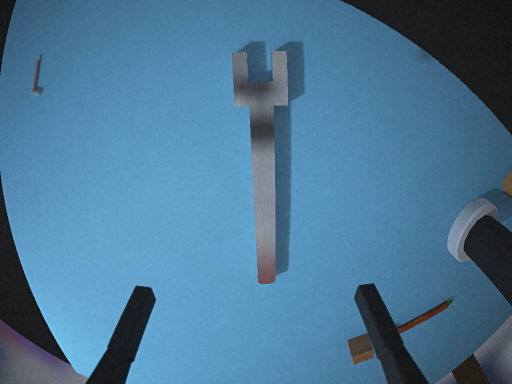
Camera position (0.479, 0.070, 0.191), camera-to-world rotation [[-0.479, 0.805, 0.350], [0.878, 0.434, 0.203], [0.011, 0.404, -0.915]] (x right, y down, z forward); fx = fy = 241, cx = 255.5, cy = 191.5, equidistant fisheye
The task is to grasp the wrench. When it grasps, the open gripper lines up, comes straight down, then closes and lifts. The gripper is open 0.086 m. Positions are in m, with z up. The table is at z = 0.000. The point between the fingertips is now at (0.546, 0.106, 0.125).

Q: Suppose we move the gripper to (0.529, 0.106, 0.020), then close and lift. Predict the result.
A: The fingers miss it, and close on air.

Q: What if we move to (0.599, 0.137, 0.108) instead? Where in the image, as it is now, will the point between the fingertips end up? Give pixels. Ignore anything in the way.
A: (257, 338)

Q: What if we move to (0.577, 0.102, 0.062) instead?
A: (226, 251)

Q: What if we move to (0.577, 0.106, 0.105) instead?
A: (227, 303)

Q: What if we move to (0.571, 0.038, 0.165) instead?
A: (46, 337)
